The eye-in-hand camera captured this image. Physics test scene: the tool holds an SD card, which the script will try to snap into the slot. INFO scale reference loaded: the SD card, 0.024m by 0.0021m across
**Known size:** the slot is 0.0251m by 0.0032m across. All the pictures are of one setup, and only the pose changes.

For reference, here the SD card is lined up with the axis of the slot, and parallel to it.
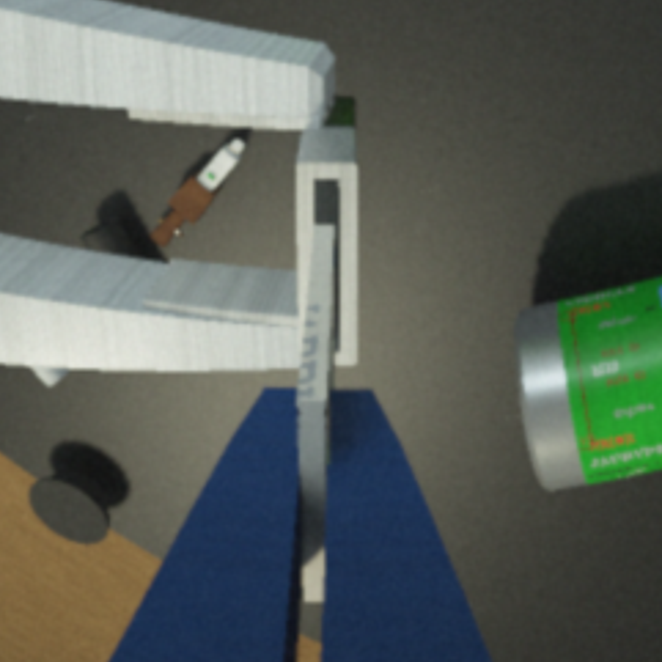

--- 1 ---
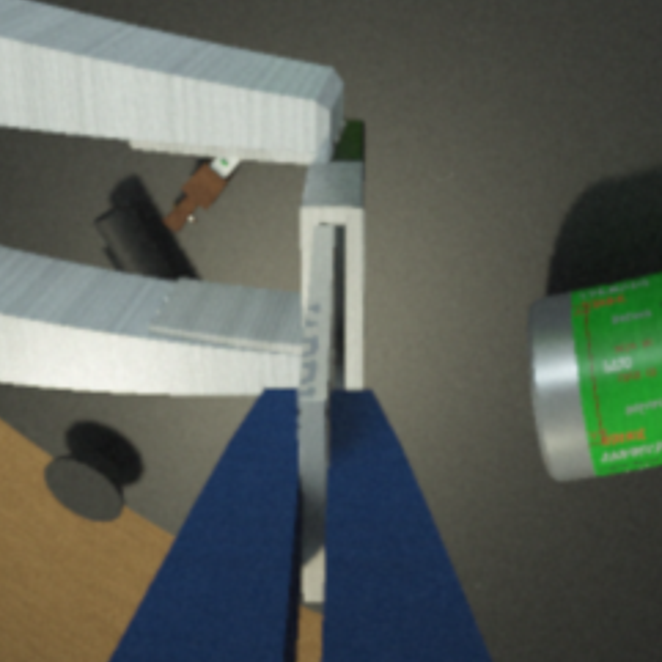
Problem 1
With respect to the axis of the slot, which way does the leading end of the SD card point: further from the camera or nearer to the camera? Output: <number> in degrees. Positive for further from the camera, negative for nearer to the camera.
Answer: +3

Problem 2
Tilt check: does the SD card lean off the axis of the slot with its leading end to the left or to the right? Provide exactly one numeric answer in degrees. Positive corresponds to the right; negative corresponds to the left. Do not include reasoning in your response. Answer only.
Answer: -1

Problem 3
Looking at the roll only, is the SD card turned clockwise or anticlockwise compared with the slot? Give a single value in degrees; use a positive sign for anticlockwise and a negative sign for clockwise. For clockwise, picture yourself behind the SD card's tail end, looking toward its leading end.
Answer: 0
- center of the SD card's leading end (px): (324, 318)

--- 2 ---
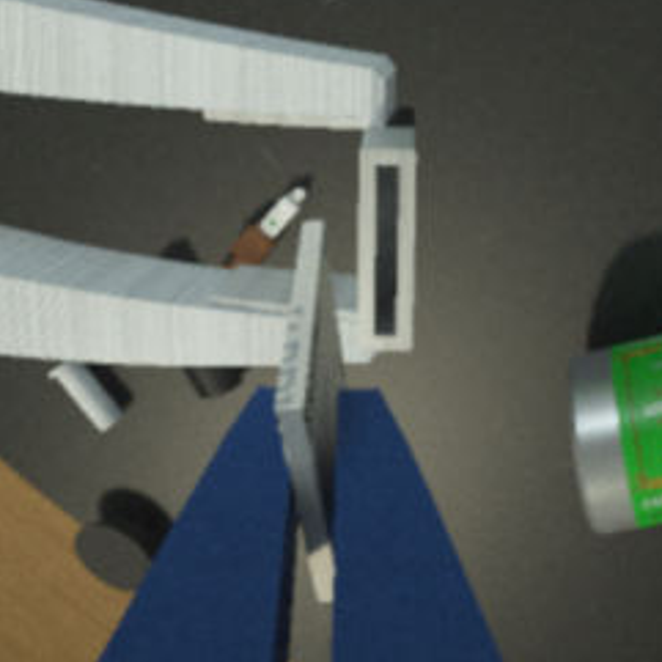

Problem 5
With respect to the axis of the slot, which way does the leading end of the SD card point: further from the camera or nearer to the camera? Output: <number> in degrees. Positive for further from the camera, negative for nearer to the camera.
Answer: -7

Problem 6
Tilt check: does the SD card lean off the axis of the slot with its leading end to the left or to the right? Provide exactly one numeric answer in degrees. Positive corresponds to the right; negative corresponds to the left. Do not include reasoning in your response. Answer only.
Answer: -4

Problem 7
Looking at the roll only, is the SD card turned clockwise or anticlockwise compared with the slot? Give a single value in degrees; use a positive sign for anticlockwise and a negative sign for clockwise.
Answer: +7
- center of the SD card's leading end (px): (327, 314)

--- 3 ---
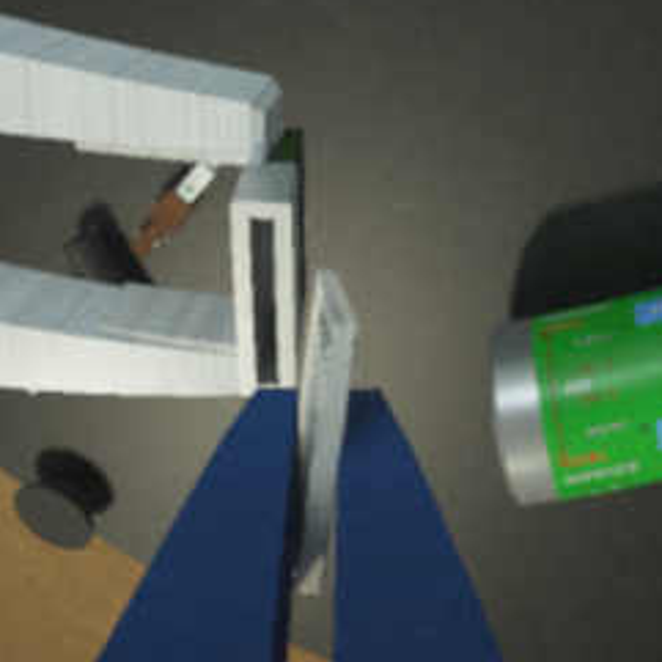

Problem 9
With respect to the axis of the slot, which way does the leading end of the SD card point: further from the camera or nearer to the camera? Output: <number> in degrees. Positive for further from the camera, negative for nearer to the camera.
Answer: +20

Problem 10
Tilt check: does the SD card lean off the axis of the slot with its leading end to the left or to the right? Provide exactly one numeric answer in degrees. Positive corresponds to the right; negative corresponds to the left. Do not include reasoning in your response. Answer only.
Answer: -1

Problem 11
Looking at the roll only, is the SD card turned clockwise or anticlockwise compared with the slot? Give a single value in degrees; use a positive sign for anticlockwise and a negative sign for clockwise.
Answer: -8
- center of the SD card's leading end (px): (313, 370)

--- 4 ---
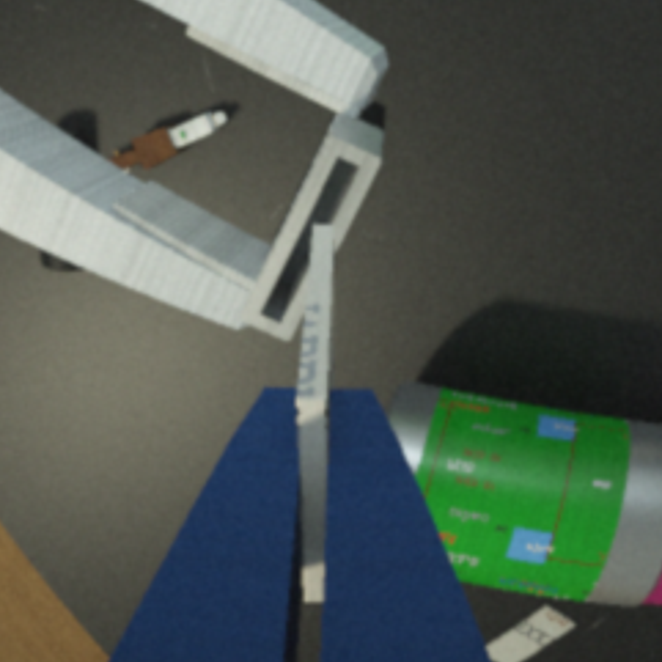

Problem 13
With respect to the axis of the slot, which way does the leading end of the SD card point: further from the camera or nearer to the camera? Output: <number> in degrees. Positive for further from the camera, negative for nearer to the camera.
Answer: -3

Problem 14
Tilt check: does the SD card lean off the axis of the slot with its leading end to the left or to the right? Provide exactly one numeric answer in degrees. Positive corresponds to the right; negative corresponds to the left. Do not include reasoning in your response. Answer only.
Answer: -5

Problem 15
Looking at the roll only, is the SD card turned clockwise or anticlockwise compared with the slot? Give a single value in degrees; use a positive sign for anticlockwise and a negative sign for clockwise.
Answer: +24
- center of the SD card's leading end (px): (324, 318)

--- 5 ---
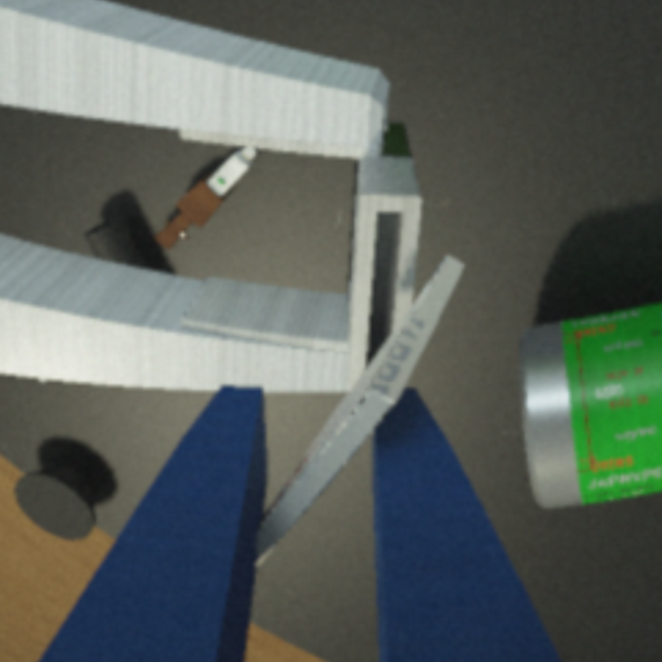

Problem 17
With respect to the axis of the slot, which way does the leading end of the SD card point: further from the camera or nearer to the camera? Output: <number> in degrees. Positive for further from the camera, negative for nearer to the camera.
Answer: +9

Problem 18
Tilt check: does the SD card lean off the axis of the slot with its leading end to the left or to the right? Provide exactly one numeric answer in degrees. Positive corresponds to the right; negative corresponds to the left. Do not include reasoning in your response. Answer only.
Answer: +16

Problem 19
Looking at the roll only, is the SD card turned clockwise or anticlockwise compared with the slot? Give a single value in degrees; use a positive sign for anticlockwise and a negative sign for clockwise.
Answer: -26
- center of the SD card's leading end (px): (399, 339)
